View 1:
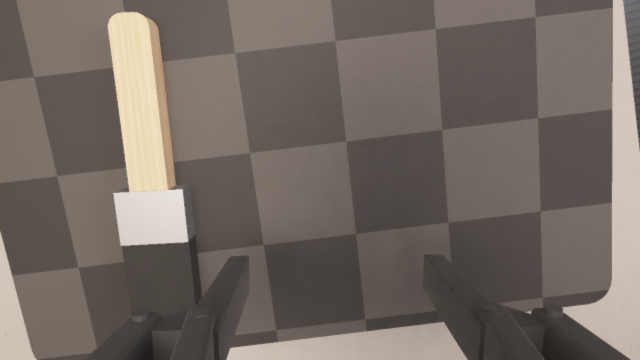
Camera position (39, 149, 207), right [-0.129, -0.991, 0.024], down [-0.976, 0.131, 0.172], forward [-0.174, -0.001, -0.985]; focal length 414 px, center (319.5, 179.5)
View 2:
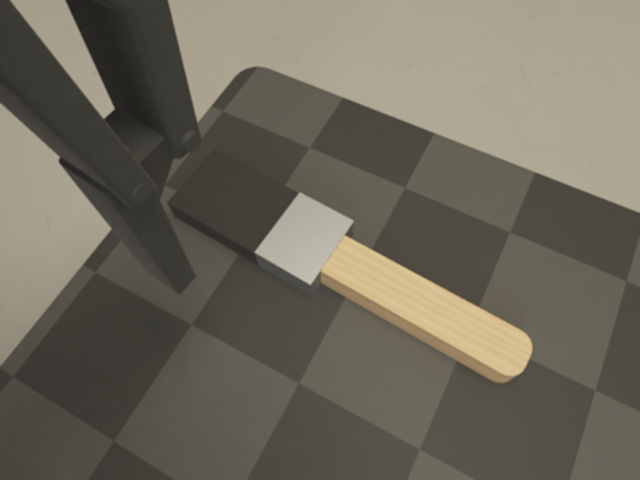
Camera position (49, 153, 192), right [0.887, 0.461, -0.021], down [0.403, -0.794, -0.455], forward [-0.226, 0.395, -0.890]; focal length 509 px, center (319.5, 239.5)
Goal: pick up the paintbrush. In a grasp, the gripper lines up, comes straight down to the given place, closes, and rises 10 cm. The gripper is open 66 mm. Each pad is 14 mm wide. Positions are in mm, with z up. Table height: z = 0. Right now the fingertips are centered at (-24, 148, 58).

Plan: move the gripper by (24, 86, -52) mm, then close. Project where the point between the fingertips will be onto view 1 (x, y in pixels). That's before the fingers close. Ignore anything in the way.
(150, 207)

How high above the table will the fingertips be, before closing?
6 mm

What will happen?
It's held firmly, and lifts cleanly.
